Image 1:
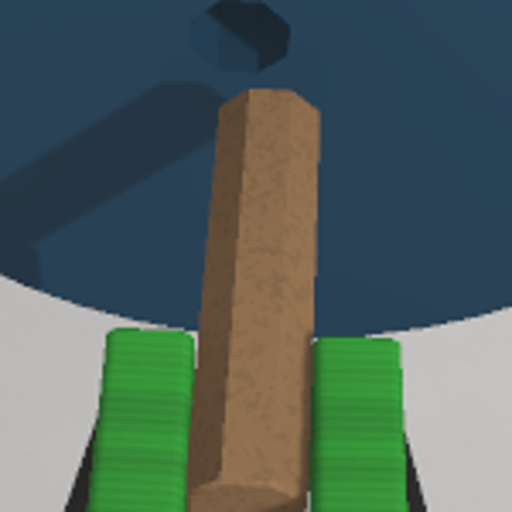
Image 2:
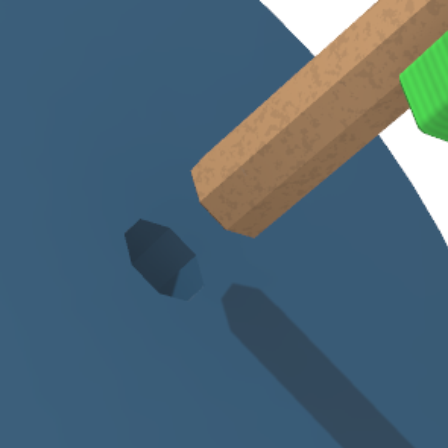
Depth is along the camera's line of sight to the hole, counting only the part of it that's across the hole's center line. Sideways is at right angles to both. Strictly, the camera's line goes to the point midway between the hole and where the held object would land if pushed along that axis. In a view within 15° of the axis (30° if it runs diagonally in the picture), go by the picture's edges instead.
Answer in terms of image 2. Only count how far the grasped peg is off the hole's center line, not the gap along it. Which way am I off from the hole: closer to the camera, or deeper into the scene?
Deeper into the scene.

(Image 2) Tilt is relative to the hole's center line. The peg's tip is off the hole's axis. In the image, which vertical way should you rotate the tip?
Down
